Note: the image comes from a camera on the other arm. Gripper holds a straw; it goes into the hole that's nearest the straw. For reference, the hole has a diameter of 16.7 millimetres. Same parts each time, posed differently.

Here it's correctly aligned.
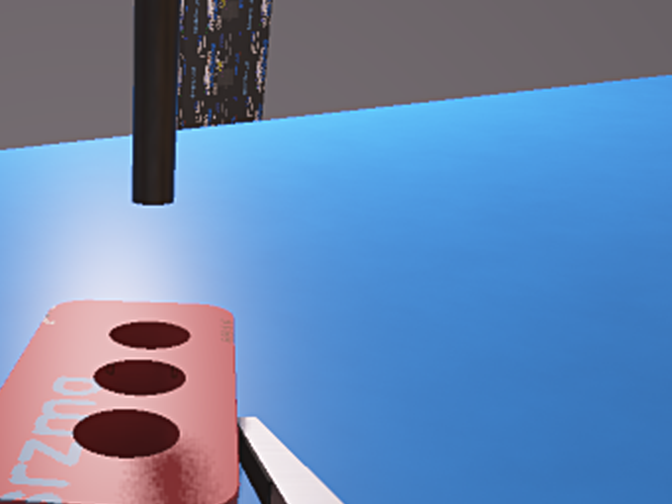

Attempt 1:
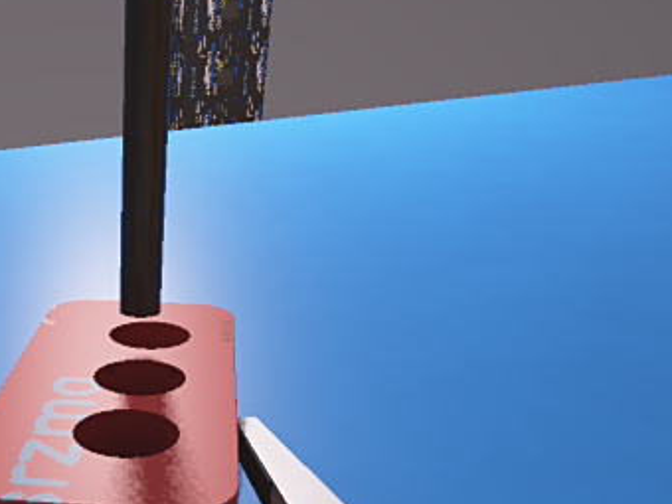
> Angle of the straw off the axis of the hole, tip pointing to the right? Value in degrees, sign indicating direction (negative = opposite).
-1
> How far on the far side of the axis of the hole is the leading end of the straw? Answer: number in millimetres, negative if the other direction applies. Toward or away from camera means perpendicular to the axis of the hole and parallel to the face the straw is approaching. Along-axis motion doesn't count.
-4.8
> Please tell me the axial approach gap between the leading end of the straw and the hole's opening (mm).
6.5

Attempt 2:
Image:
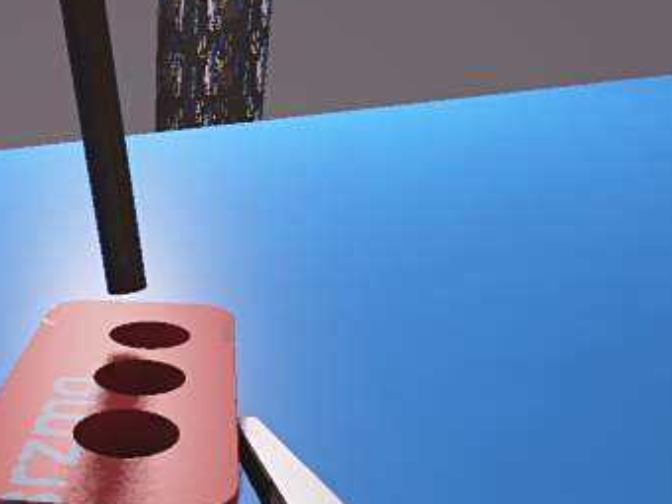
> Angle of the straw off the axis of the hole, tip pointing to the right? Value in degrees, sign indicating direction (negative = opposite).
9
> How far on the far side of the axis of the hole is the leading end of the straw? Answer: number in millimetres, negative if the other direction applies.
1.5
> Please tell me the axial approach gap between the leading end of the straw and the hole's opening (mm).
9.0

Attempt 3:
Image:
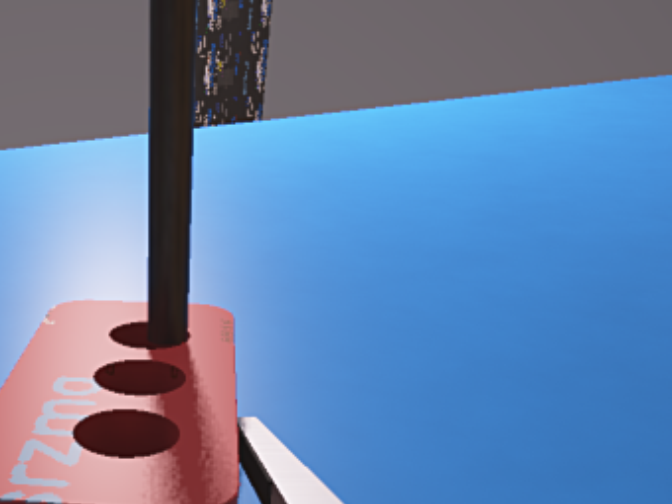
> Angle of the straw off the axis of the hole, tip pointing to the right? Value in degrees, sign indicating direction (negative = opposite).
1
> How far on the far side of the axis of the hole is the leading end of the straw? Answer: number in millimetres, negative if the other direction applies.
-3.7
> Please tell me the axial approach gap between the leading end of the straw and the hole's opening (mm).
0.6

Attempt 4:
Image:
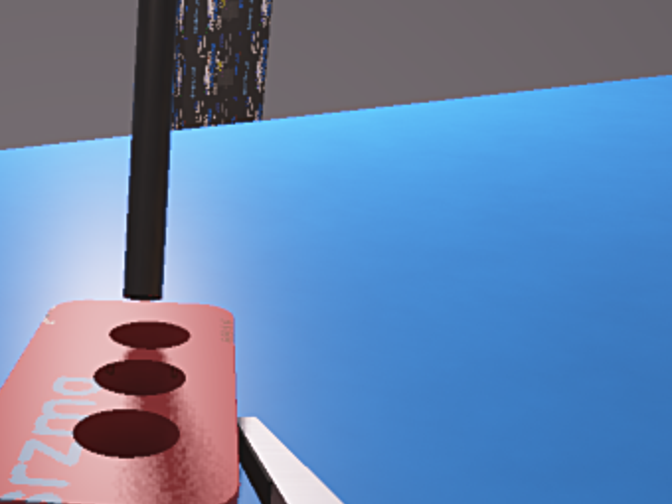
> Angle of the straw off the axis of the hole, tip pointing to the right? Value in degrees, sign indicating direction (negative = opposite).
-2
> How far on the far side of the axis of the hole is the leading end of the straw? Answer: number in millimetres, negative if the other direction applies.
0.8
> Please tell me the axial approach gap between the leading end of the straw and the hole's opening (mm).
7.6

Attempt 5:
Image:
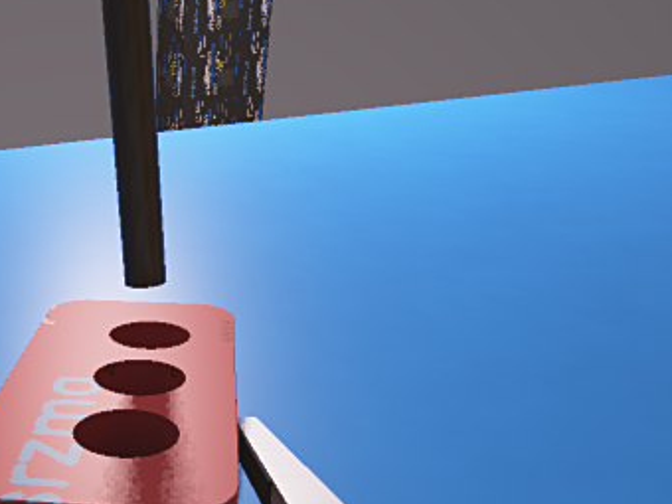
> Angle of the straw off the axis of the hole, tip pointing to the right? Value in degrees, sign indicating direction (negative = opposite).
5
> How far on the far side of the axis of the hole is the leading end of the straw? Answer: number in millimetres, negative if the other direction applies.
-4.0
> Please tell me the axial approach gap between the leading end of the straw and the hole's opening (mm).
12.1

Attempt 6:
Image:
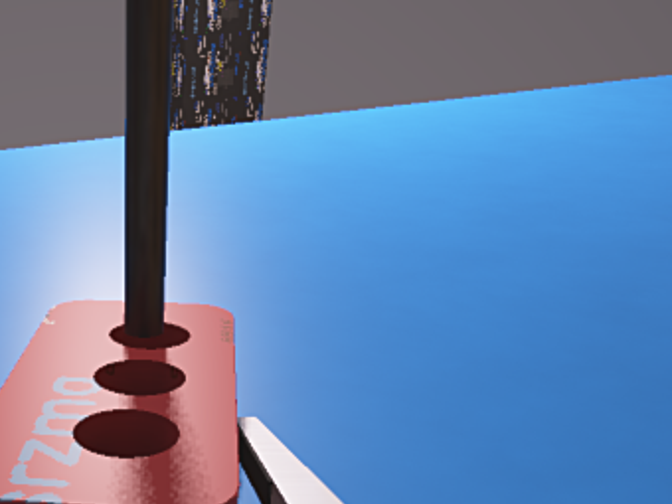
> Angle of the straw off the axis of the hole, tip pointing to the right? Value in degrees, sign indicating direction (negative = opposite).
0
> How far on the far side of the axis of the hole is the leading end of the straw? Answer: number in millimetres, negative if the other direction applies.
-1.3
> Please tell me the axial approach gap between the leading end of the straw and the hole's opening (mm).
1.3

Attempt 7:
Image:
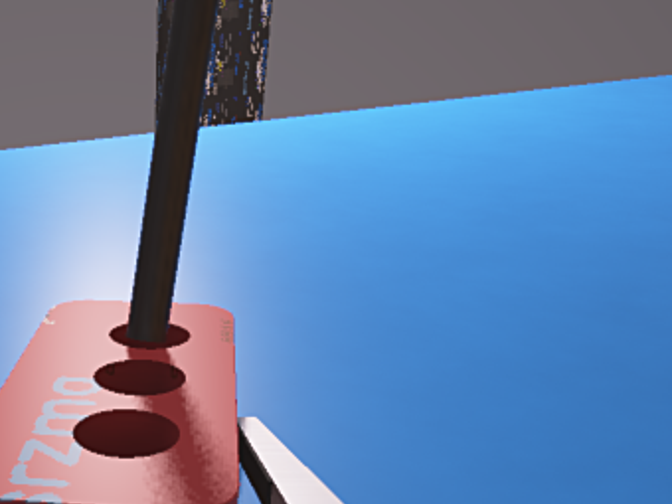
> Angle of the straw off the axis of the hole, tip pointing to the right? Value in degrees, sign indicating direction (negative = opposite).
-7
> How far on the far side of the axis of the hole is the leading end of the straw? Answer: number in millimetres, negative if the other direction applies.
-6.0
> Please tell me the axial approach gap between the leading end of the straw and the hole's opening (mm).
1.3
